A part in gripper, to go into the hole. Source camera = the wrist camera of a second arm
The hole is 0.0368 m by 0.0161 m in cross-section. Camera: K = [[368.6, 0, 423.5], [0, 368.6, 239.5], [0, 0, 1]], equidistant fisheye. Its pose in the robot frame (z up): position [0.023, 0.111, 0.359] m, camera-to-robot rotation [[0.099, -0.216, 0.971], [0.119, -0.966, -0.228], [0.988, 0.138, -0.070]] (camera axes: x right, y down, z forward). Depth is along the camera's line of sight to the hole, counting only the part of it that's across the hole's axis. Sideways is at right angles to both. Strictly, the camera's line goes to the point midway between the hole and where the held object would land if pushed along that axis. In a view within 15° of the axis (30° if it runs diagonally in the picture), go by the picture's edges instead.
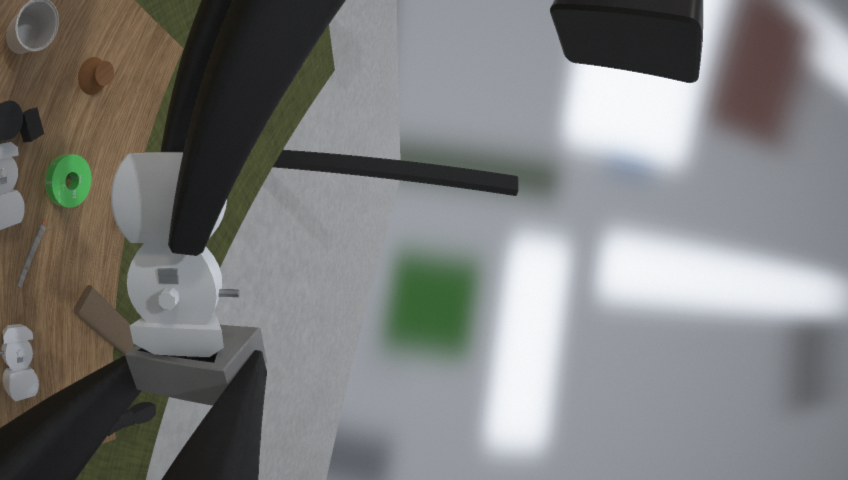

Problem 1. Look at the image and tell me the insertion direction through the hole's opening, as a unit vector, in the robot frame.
[0.00, -0.99, 0.12]

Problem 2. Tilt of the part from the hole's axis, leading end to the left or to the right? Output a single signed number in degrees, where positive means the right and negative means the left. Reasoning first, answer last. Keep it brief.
Leading end at (184, 349)
50 mm back along its center line: (170, 207)
If it were straight, that would be at (158, 207)
The difference has a component of 11.7 px to the right
At about 2.93 px/mm, that's 11.7 / 2.93 = 4.0 mm
Its back end leans asin(4.0 / 50) = 5° that way, so its leading end points to the left
Answer: -5

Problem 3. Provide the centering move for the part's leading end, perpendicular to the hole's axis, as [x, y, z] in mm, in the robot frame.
[3.9, -0.5, -3.8]

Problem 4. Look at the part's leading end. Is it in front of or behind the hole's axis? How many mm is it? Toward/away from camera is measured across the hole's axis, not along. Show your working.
Leading end at (184, 349), hole at (183, 346)
Gap along the axis ≈ 1.3 mm
Pushed straight in, it lands at (184, 353)
Its miss has a component of 6.5 px toward the viewer
Scale that way ≈ 1.19 px/mm
Offset = 6.5 / 1.19 = 5.5 mm
Answer: in front, 5.5 mm

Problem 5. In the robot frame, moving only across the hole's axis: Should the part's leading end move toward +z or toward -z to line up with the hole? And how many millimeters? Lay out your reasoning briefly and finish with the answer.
Move to the right ≈ 0.2 mm, along [0.73, 0.08, 0.68]
Move away from the viewer ≈ 5.5 mm, along [0.68, -0.09, -0.73]
z: 0.2 × 0.68 + 5.5 × -0.73 = -3.9 mm
Answer: -z, 3.9 mm

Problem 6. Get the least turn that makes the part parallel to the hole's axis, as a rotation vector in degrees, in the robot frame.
[-6, 0, 1]

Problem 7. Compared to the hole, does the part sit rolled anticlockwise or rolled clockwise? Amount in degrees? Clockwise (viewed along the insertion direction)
anticlockwise, 19°
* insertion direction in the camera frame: [0.00, 0.98, 0.22]
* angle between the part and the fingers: 15°
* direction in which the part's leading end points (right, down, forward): [-0.10, 0.97, 0.21]
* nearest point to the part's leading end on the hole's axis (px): (182, 343)
